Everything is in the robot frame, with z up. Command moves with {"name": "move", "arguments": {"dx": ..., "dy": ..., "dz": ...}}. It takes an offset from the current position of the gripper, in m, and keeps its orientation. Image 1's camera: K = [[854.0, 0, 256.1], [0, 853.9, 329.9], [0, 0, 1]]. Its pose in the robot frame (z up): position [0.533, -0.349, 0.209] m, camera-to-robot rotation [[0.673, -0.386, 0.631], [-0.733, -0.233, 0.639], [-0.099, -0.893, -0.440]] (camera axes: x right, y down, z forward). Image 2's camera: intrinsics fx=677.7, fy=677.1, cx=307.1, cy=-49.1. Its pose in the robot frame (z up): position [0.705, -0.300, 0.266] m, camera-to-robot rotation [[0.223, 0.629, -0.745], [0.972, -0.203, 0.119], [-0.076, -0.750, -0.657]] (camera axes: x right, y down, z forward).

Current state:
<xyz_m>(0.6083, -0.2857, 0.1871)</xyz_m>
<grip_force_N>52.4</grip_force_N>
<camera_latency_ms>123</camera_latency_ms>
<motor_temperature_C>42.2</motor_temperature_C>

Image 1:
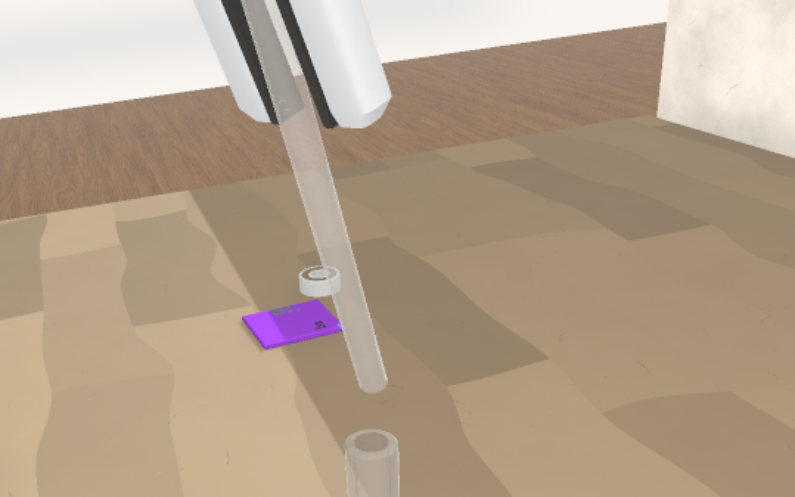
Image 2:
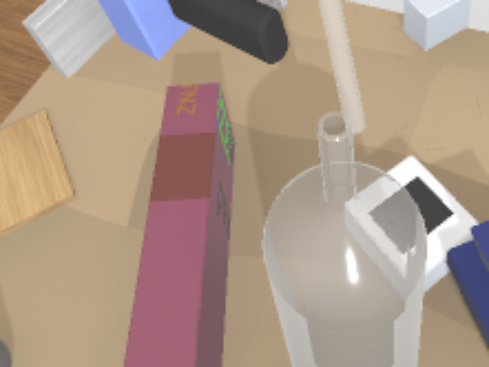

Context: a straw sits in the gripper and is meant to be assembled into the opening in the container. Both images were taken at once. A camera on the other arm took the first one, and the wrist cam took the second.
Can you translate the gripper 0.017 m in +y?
{"name": "move", "arguments": {"dx": 0.0000, "dy": 0.0170, "dz": 0.0000}}

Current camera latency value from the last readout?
123 ms

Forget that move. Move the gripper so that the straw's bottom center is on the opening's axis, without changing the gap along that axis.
{"name": "move", "arguments": {"dx": -0.0059, "dy": -0.0035, "dz": 0.0000}}
